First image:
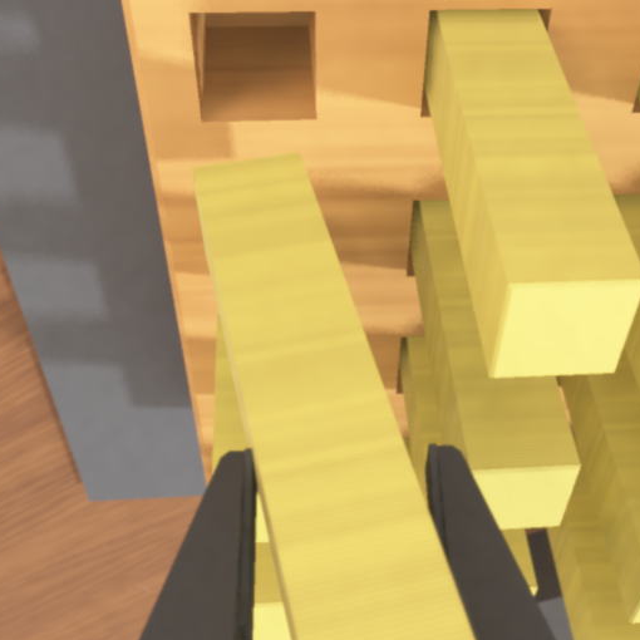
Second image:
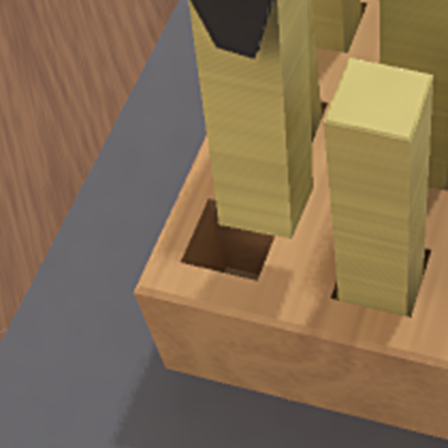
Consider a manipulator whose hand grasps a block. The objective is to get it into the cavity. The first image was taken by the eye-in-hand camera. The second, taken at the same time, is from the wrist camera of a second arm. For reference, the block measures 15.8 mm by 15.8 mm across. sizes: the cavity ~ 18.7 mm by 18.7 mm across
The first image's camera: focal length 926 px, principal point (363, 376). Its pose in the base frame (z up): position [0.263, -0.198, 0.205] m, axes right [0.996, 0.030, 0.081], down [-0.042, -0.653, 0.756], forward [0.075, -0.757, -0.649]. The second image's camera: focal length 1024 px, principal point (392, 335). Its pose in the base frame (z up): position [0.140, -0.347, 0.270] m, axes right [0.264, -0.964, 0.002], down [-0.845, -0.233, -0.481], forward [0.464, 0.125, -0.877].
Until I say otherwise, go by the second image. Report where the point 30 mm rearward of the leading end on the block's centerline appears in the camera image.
(257, 94)
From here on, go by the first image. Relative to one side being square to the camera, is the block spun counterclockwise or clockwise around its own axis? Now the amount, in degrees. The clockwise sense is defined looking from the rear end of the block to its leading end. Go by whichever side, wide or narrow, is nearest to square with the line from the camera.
clockwise, 8 degrees
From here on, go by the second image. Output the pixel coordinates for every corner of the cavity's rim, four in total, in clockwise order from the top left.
(208, 198), (283, 215), (257, 281), (179, 262)
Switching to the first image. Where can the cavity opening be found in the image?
(255, 69)
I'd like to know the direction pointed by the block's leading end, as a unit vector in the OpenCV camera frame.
[-0.25, -0.73, 0.64]
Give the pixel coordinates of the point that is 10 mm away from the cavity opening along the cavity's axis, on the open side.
(256, 105)
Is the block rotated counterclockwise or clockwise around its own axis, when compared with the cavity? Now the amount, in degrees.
counterclockwise, 1 degree
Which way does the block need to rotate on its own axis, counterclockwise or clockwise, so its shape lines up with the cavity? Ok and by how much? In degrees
clockwise, 1 degree
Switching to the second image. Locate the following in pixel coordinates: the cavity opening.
(232, 238)
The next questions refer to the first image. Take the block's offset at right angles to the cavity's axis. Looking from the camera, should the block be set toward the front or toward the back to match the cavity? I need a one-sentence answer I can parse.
It should be set toward the front.
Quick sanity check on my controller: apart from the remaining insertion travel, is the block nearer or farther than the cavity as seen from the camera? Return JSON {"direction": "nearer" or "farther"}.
{"direction": "farther"}
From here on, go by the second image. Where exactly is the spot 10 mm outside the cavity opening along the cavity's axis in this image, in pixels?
(226, 213)
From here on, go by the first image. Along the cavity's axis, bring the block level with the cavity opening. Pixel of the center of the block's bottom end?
(250, 130)
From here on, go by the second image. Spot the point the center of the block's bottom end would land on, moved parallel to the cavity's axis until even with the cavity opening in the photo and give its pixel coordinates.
(275, 255)
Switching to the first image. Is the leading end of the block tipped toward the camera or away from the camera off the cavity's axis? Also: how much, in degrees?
away, 1 degree
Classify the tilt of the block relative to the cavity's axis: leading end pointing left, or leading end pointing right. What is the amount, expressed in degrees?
left, 10 degrees
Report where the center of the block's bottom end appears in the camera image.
(250, 201)
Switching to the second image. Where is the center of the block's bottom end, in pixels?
(267, 207)
